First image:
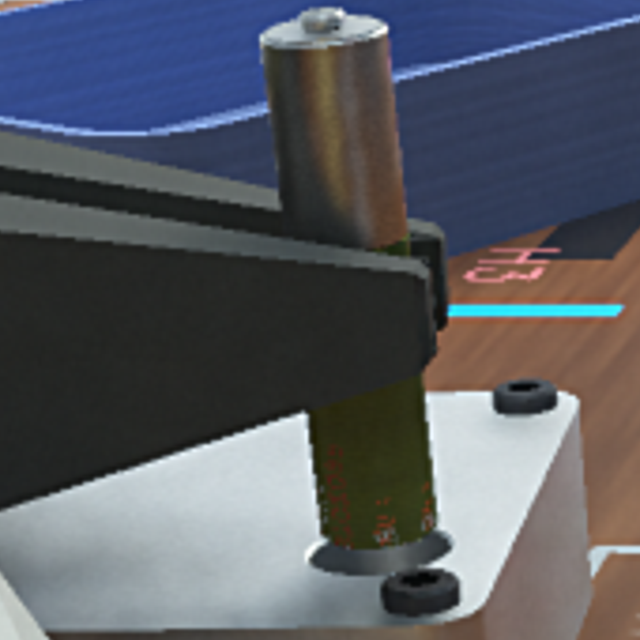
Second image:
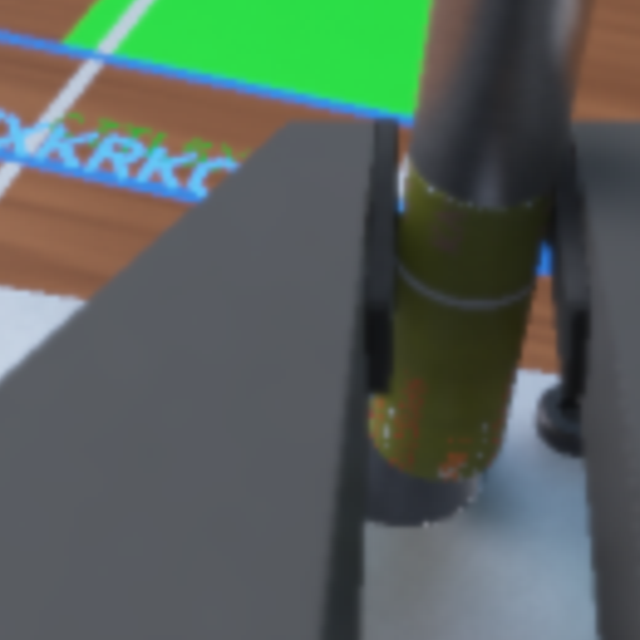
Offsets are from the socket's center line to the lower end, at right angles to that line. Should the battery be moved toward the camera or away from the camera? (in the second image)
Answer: toward the camera
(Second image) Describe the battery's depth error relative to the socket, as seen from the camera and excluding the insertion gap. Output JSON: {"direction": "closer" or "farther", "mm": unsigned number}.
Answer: {"direction": "farther", "mm": 0.7}
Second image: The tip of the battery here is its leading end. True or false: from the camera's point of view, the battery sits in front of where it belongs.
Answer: False
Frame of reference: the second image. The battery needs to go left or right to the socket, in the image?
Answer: Left
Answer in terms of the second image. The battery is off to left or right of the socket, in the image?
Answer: Right
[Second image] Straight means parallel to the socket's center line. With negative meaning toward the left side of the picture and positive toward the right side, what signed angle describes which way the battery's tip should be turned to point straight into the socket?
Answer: +2°
